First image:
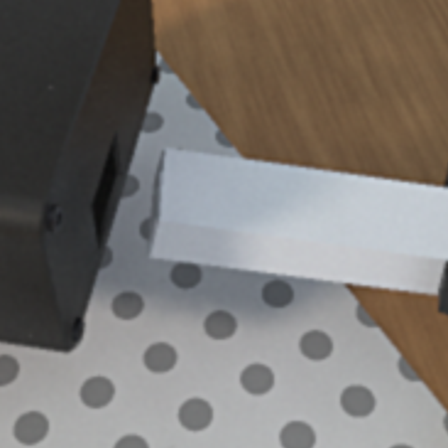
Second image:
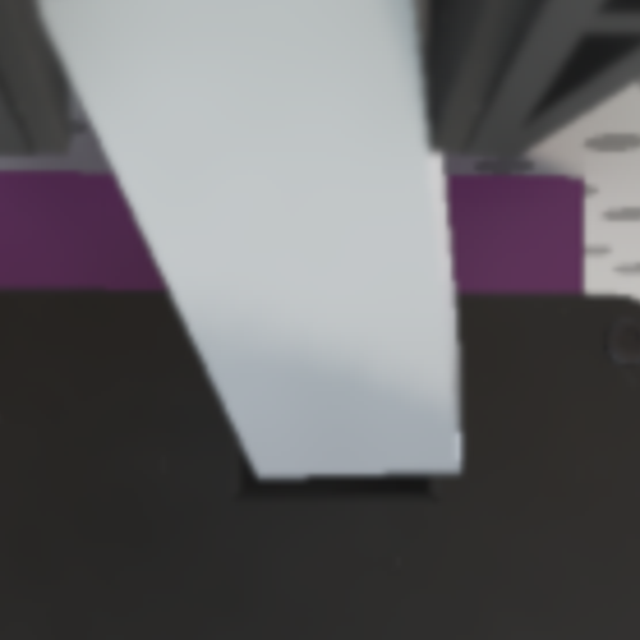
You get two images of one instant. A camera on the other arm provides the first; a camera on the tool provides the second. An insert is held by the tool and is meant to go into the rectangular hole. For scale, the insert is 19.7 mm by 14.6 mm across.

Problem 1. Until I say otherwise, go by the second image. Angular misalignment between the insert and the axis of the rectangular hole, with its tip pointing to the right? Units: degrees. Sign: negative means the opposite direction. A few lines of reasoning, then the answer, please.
Tip at [358, 406]
50 mm back along its center line: [299, 172]
If it were straight, that would be at [403, 307]
The difference has a component of 102.4 px to the left
At about 13.99 px/mm, that's 102.4 / 13.99 = 7.3 mm
Its back end leans asin(7.3 / 50) = 8° that way, so its tip points to the right
Answer: 8
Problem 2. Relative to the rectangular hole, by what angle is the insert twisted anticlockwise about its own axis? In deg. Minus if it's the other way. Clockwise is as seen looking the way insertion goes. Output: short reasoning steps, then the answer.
Across its tip, its midline runs from [267, 409] to [451, 403]
Matched to the rectangular hole, that would run from [267, 408] to [451, 403]
So it's rolled about 1° anticlockwise
Answer: 1
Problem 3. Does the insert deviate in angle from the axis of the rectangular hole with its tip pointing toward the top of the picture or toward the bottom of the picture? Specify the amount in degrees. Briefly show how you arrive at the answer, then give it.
Tip at [358, 406]
50 mm back along its center line: [299, 172]
If it were straight, that would be at [403, 307]
The difference has a component of 140.6 px toward the top of the picture
At about 13.7 px/mm, that's 140.6 / 13.7 = 10.3 mm
Its back end leans asin(10.3 / 50) = 12° that way, so its tip points toward the bottom of the picture
Answer: down, 12°
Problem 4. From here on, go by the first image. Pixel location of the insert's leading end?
[154, 201]
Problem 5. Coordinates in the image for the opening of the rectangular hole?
[107, 189]
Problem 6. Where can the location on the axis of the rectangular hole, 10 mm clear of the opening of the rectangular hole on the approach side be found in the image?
[150, 195]
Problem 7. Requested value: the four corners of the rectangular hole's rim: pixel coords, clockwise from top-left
[115, 134], [120, 175], [99, 245], [92, 205]
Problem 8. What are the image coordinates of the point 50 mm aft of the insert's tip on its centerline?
[369, 231]
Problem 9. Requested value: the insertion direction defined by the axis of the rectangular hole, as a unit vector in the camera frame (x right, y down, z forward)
[-0.98, -0.12, 0.13]
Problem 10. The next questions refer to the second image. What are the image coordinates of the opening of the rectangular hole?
[336, 420]
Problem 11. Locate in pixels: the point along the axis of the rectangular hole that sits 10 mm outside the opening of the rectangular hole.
[341, 407]
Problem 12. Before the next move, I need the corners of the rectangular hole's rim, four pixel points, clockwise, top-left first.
[242, 349], [431, 351], [432, 491], [240, 489]
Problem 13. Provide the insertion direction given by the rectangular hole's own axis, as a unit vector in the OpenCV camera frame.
[0.00, 0.12, 0.99]
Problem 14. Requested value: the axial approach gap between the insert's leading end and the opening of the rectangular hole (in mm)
11.3 mm
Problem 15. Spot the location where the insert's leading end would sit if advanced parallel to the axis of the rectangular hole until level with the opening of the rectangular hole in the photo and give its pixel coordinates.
[352, 421]
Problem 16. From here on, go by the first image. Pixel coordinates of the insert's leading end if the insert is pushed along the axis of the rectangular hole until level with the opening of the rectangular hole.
[105, 195]
